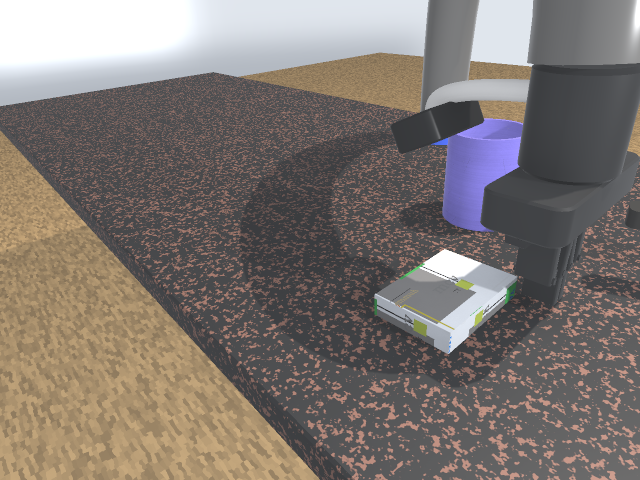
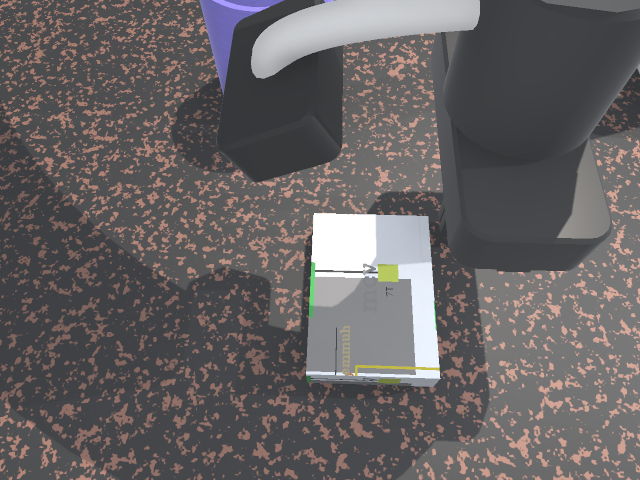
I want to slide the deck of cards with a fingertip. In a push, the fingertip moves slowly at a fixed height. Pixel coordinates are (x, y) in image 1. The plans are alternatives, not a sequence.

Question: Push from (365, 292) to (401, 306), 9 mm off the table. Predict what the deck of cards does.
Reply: It slides, and turns counterclockwise by about 20° (seen from above).

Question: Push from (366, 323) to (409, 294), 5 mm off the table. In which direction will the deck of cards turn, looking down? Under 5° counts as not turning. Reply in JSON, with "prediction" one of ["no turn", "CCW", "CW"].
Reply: {"prediction": "CW"}

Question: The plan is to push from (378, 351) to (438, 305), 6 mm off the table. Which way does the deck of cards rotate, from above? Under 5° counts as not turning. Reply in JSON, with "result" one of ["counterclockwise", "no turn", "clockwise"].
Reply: {"result": "no turn"}

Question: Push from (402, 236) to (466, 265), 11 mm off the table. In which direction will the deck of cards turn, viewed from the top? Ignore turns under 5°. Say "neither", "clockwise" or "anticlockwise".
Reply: clockwise

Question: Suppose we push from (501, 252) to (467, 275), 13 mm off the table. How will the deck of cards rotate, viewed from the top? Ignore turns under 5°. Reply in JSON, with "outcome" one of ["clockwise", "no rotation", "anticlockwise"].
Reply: {"outcome": "no rotation"}
